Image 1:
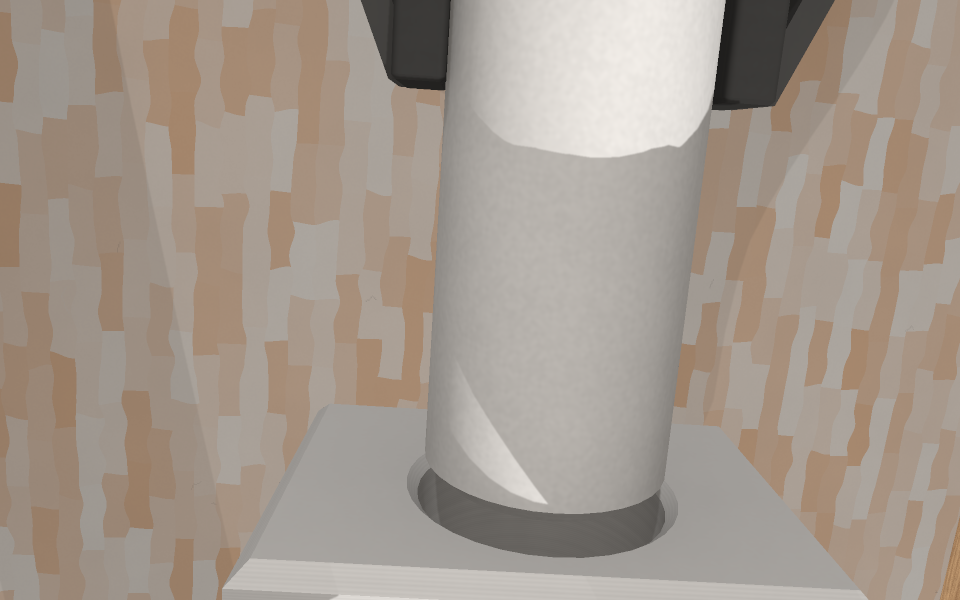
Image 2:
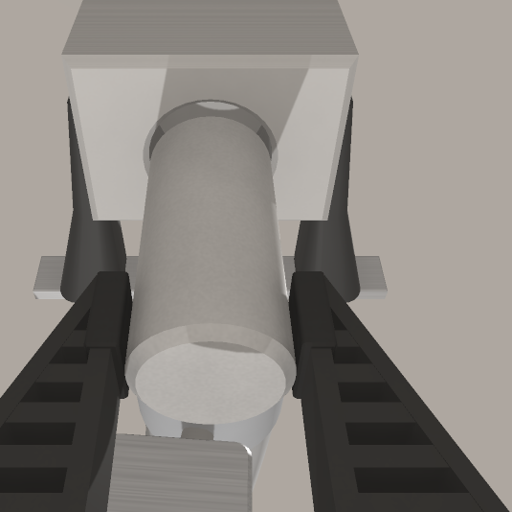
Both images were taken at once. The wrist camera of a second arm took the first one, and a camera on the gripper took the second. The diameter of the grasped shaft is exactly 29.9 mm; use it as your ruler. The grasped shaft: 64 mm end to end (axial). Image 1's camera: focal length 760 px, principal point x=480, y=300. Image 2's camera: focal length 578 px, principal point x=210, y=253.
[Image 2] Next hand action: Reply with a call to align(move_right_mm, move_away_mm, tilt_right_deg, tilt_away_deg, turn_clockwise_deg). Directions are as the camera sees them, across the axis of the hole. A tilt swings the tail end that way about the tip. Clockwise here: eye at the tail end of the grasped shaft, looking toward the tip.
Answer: align(0.0, 0.0, 0, 0, 0)
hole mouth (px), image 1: x=540, y=484
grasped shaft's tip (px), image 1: x=542, y=470
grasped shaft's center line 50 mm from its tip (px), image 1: x=579, y=59
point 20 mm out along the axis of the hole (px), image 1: x=554, y=332
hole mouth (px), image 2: x=210, y=159
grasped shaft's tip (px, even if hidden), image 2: x=210, y=164
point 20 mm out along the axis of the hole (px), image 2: x=210, y=211
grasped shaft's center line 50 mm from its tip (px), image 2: x=210, y=322
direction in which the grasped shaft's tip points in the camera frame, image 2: [0.00, -0.71, 0.71]
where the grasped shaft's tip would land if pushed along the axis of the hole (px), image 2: x=210, y=159
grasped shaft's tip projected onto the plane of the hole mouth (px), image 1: x=540, y=484
